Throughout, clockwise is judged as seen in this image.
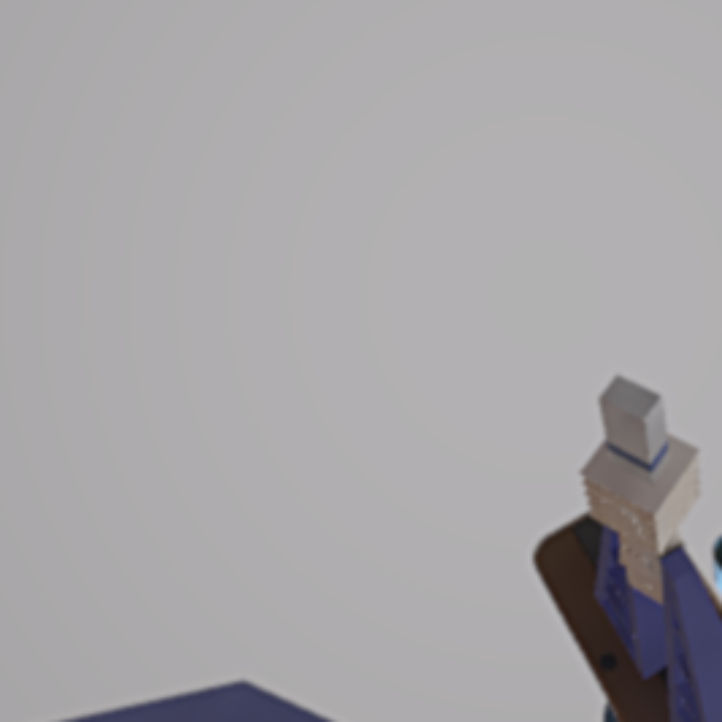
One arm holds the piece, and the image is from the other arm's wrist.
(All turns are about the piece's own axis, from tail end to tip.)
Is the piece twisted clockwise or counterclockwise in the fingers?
Counterclockwise
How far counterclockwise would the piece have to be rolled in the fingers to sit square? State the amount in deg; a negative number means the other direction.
-26
